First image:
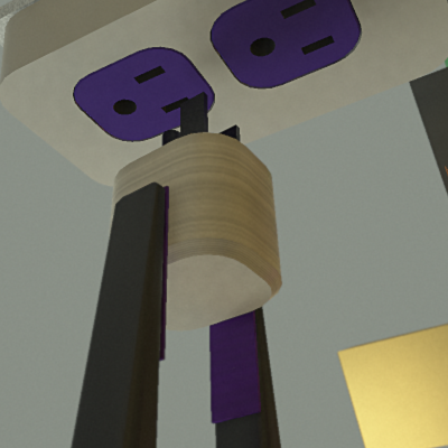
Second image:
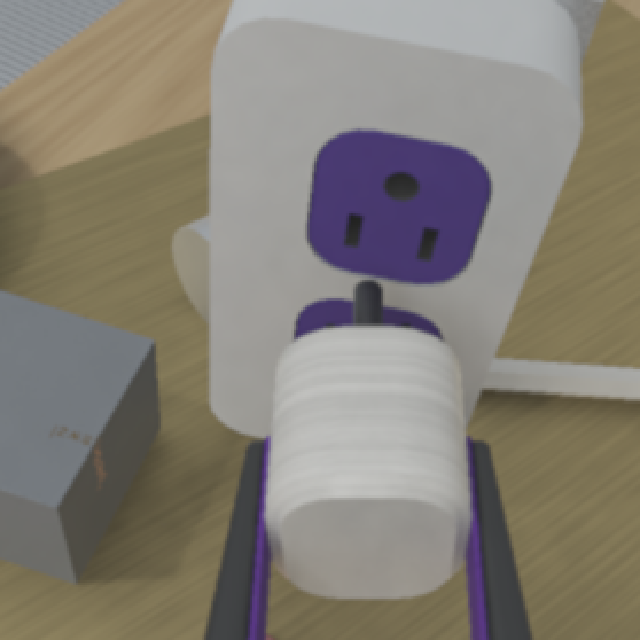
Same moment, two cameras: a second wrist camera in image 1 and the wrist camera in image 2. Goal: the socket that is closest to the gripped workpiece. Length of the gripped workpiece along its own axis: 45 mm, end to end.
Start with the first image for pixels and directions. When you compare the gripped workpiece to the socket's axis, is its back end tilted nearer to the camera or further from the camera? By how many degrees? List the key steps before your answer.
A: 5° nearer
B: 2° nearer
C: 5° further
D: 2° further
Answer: If it were straight, the gripped workpiece would be seen about 51° from end-on
It's seen about 46° from end-on
Its back end leans 51 - 46 = 5° nearer to the camera, so its tip points further from the camera
Answer: A
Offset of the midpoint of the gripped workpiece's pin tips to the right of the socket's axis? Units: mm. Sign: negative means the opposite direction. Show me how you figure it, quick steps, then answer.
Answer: Tip at (192, 124), socket at (145, 98)
Gap along the axis ≈ 12.3 mm
Pushed straight in, it lands at (188, 84)
Its miss has a component of 44.0 px to the right
Scale that way ≈ 4.13 px/mm
Offset = 44.0 / 4.13 = 10.7 mm
Answer: 10.7
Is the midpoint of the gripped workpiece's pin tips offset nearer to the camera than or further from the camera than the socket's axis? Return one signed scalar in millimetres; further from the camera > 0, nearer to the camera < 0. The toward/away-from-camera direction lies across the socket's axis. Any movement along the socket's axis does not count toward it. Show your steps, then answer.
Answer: The first image: tip at (192, 124), socket at (145, 98)
The second image: tip at (368, 313), socket at (395, 214)
Let g be the gap along the axis, d the offset away from the first image's camera, and s the offset to the right in the first image
s ≈ 10.7 mm
In the first image it looks 6.4 mm out along the axis: 0.75 g + 0.67 d - 0.03 s = 6.4
In the second image it looks 16.5 mm out along the axis: 0.66 g - 0.38 d + 0.65 s = 16.5
Solving: g = 12.3 mm, d = -3.7 mm
Answer: -3.7
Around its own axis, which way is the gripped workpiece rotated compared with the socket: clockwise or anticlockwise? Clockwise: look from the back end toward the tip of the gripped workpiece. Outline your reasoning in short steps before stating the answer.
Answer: Across its tip, its midline runs from (164, 139) to (221, 109)
Matched to the socket, that would run from (161, 136) to (224, 112)
So it's rolled about 8° anticlockwise
Answer: anticlockwise
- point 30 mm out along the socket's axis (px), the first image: (151, 201)
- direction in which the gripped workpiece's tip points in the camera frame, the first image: [0.00, -0.80, 0.60]
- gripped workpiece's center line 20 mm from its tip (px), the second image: (368, 408)
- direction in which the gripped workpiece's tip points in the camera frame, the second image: [0.00, -0.80, 0.60]
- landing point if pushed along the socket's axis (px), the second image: (376, 261)
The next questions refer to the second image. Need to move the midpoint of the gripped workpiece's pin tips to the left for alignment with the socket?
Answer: no
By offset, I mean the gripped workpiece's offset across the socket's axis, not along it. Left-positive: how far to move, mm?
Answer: -2.1 mm
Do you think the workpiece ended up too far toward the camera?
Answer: No
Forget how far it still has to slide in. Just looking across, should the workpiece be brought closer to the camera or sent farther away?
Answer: closer
